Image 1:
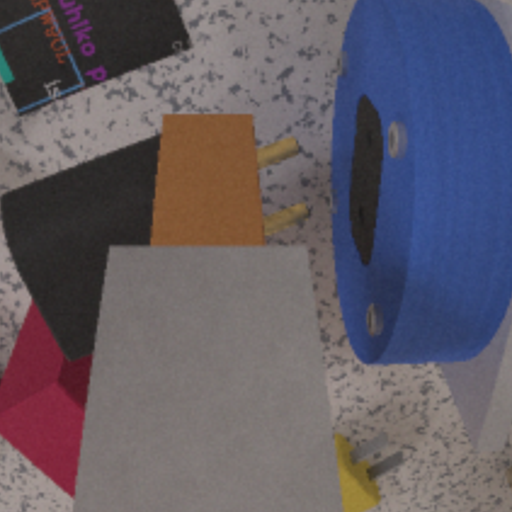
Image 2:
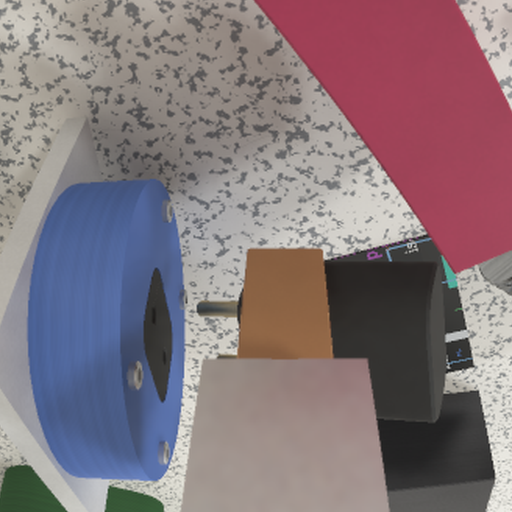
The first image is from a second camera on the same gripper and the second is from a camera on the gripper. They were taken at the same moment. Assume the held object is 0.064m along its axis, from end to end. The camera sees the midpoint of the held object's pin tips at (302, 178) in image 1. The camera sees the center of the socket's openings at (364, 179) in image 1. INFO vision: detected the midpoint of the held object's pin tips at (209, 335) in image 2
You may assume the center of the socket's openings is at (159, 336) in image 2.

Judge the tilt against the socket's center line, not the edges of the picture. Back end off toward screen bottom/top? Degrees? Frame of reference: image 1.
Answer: Toward screen bottom, 20°

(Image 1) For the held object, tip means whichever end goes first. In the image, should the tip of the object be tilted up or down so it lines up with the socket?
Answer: down

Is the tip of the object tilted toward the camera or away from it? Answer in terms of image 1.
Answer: away

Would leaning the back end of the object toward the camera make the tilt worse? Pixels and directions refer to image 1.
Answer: Yes

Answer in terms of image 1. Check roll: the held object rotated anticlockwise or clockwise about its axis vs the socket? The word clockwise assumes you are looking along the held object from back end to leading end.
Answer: clockwise

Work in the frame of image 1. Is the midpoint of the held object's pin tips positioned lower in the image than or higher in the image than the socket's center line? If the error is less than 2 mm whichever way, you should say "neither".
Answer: neither

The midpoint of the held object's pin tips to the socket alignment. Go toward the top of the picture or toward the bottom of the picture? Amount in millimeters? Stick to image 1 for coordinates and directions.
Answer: 0.0 mm
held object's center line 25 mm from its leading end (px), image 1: (199, 217)
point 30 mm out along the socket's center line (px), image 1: (232, 178)
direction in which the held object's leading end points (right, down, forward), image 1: [0.93, -0.36, 0.10]
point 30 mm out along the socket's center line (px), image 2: (265, 336)
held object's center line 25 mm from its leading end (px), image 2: (292, 338)
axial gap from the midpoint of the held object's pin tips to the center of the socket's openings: 14.2 mm
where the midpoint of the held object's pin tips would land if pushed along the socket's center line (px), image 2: (159, 335)
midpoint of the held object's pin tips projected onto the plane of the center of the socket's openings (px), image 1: (364, 179)
